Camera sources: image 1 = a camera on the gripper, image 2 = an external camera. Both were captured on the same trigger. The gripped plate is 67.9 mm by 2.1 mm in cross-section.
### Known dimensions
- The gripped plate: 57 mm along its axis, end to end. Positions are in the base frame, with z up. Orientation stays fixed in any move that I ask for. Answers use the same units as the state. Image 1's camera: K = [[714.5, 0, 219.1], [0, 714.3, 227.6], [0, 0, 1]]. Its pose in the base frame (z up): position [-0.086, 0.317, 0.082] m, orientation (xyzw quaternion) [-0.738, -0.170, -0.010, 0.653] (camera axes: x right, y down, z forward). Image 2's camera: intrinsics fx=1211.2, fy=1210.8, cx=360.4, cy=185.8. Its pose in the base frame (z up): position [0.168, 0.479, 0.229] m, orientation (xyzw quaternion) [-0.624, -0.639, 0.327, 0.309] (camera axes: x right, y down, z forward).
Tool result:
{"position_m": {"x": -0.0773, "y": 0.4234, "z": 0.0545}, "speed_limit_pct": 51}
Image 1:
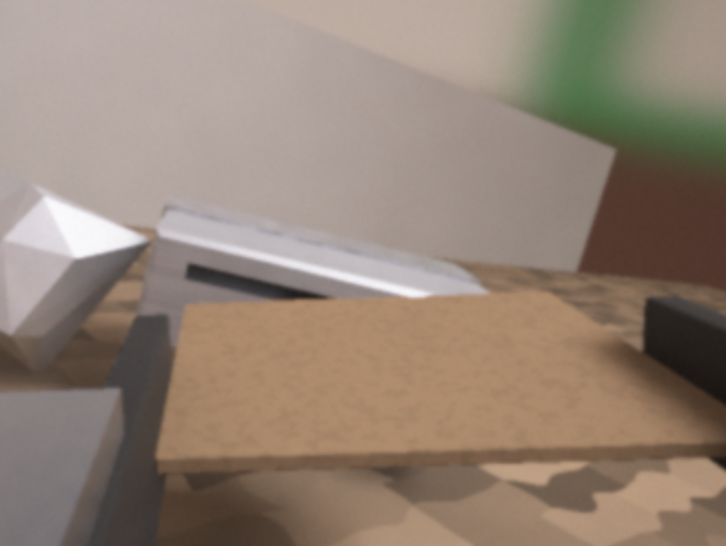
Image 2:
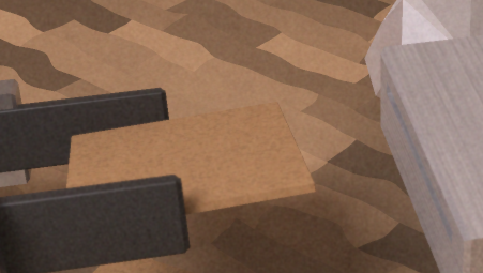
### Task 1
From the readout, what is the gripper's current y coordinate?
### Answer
0.4234
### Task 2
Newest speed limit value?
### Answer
51%
